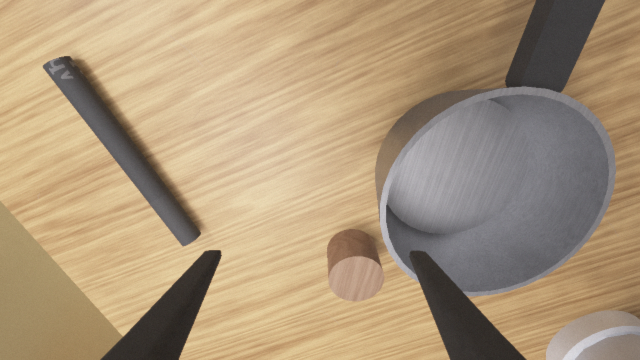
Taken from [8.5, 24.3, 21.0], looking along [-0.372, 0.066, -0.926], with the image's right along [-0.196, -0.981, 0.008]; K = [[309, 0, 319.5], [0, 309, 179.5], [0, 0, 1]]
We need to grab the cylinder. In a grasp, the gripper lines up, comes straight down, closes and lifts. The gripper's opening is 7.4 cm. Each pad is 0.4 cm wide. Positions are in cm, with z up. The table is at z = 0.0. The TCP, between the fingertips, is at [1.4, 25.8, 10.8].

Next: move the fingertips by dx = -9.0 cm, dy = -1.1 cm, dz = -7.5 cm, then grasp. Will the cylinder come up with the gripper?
No.
